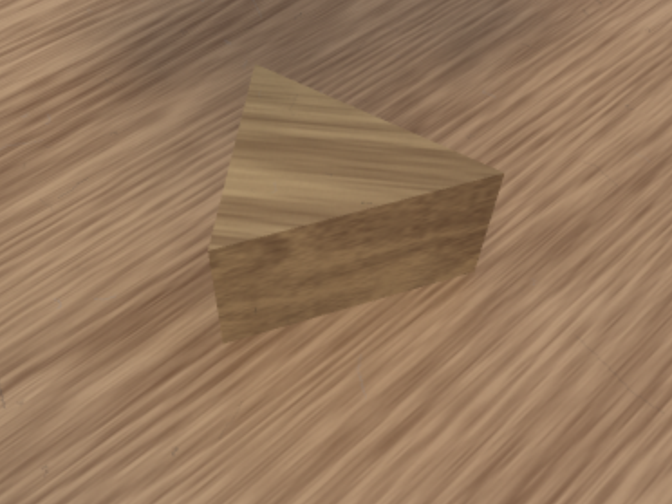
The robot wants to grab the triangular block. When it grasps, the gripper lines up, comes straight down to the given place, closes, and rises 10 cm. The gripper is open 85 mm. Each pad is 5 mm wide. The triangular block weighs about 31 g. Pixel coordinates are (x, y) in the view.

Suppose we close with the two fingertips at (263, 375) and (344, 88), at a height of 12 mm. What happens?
It's held firmly, and lifts cleanly.
